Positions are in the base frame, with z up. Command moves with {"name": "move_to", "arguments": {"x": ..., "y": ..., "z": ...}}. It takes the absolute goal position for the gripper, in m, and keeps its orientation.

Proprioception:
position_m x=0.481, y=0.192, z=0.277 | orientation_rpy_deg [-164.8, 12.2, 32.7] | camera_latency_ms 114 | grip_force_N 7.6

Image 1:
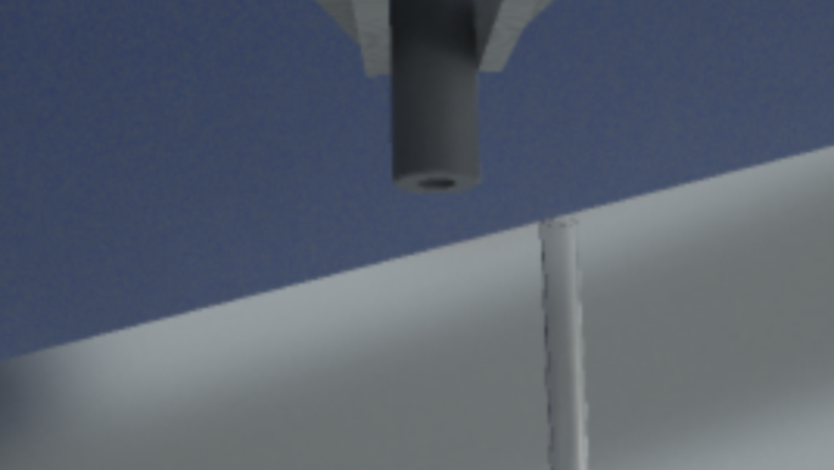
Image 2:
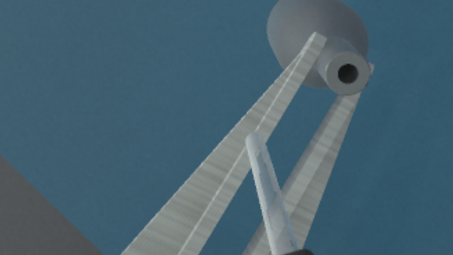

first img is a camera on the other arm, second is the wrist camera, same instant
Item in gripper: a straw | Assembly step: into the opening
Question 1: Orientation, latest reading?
[-164.8, 12.2, 32.7]
